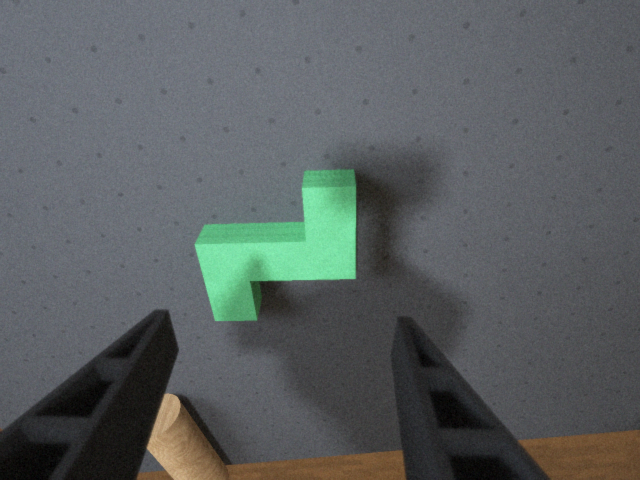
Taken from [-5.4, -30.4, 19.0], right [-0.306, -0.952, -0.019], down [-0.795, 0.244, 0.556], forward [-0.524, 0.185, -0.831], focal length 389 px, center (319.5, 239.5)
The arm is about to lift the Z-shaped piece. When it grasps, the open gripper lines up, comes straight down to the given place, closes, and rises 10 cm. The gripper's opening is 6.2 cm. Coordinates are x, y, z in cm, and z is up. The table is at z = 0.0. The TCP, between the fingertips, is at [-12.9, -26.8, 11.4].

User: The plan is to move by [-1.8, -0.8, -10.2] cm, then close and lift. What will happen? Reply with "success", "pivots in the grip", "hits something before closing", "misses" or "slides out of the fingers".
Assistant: success

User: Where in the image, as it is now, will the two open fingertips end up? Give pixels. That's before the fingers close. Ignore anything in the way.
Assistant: [269, 203] and [388, 206]

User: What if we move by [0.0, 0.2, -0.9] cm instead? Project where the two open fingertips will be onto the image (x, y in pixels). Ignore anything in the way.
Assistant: [178, 309] and [383, 315]

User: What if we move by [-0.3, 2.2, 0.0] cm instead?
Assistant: [113, 351] and [322, 357]
